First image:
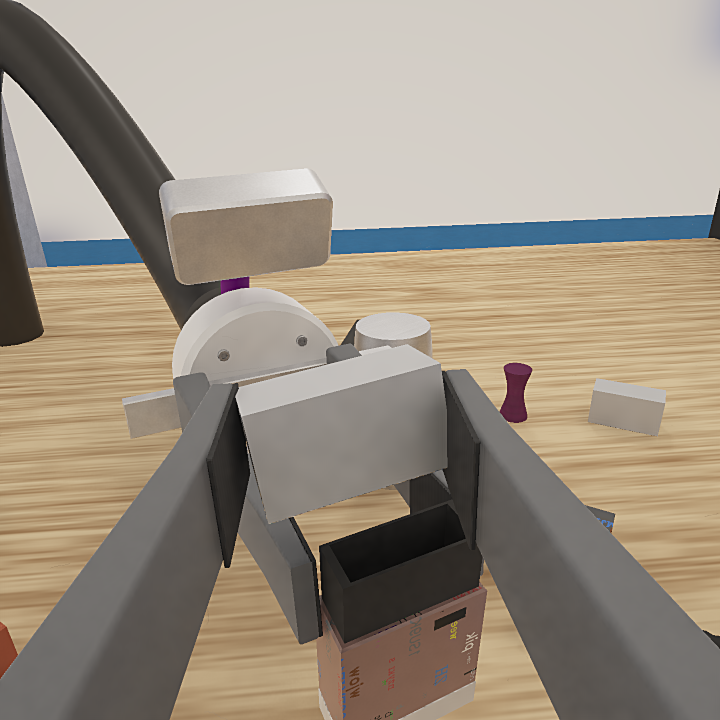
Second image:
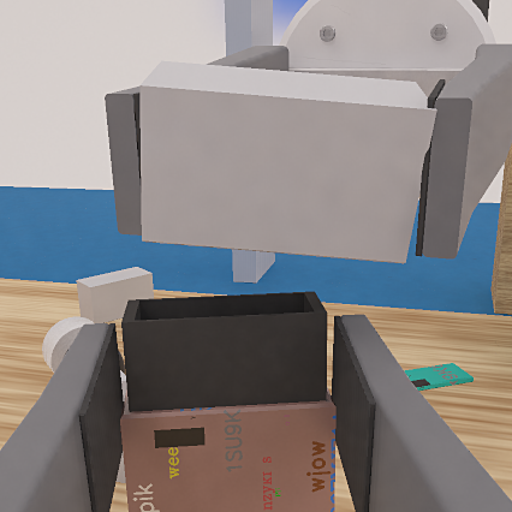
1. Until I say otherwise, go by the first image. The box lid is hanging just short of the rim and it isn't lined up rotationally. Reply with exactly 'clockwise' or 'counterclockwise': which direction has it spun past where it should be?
clockwise

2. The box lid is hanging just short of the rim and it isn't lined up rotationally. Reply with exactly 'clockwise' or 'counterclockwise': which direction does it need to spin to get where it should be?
counterclockwise

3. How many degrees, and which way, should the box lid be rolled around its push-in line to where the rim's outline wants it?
7.1° counterclockwise.

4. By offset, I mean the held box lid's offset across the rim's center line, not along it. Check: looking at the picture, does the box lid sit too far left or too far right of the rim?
Too far left

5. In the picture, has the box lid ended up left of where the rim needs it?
Yes

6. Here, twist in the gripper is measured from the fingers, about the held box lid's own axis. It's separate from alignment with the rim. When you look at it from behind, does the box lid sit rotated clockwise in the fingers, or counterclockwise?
counterclockwise

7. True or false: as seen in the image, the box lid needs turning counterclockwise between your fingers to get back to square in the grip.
False

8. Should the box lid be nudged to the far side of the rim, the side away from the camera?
No

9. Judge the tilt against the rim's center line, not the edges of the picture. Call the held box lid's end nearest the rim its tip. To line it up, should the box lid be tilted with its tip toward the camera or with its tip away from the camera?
Tilt it 9.3° with its tip away from the camera.

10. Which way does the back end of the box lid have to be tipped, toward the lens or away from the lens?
Toward the lens

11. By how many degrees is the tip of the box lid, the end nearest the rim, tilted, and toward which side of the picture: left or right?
9.6° to the right

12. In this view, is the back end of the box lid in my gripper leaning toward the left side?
Yes
